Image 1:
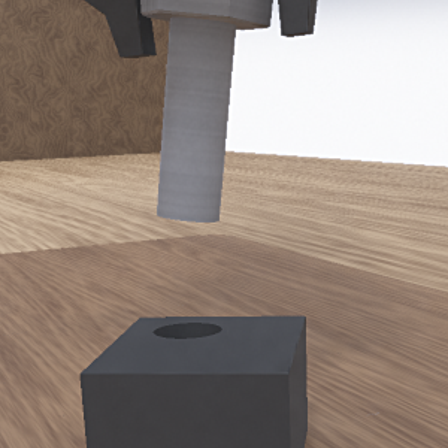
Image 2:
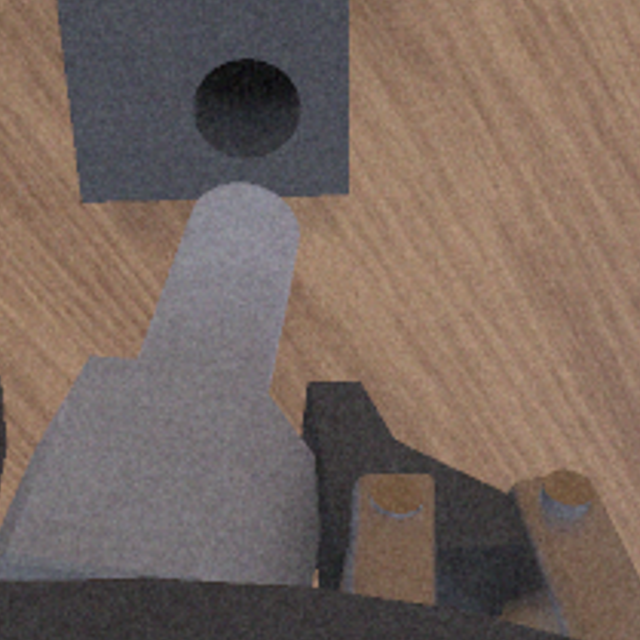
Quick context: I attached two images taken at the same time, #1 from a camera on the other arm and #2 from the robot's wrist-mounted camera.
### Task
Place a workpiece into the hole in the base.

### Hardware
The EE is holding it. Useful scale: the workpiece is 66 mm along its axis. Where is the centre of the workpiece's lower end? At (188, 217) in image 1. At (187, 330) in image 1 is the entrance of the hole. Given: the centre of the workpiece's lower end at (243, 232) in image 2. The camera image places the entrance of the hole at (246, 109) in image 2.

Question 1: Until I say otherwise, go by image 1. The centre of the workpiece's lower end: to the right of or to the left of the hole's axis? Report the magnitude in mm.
right, 1 mm

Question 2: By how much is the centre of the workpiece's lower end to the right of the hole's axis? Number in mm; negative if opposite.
1

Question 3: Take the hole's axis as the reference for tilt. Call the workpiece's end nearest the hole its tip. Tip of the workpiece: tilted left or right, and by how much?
Left by 8°

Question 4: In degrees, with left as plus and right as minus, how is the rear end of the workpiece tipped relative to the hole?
-8°

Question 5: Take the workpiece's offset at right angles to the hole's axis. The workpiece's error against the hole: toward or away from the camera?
Away

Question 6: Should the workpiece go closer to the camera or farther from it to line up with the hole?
Closer

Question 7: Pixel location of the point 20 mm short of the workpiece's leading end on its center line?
(195, 125)

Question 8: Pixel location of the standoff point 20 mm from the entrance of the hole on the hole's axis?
(182, 242)

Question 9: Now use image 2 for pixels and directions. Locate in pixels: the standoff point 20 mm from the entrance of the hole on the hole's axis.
(245, 174)

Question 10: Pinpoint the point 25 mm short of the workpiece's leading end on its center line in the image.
(208, 355)

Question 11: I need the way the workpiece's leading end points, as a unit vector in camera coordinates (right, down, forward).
[0.21, -0.50, 0.84]

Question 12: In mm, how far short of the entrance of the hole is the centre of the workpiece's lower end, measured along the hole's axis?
25 mm

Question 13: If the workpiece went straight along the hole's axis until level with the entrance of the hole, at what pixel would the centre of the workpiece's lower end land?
(246, 145)

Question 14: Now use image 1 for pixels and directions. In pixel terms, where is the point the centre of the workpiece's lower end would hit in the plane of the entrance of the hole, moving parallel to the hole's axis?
(193, 324)
